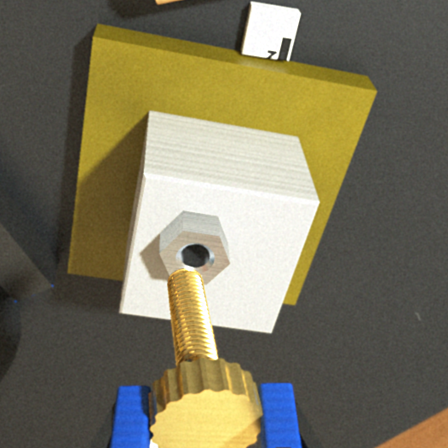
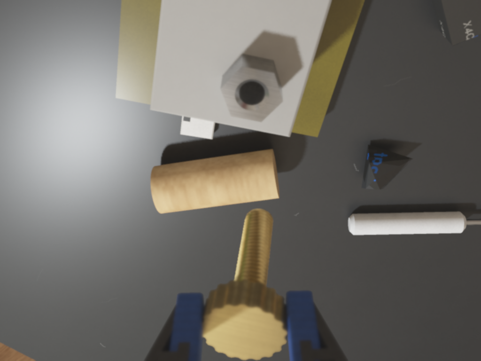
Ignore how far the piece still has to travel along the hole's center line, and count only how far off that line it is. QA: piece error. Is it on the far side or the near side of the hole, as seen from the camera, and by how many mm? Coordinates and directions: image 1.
Near side, 21 mm
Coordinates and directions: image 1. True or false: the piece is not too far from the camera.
True
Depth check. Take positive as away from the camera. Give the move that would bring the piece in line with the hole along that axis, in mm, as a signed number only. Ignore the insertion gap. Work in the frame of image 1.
+21
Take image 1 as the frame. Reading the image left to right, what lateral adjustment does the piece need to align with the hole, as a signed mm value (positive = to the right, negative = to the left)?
+3 mm
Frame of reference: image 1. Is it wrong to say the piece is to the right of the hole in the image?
Yes
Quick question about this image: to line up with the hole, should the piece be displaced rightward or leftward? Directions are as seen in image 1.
It should be displaced rightward.
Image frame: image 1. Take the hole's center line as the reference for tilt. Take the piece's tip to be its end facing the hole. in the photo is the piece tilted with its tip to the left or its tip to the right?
left
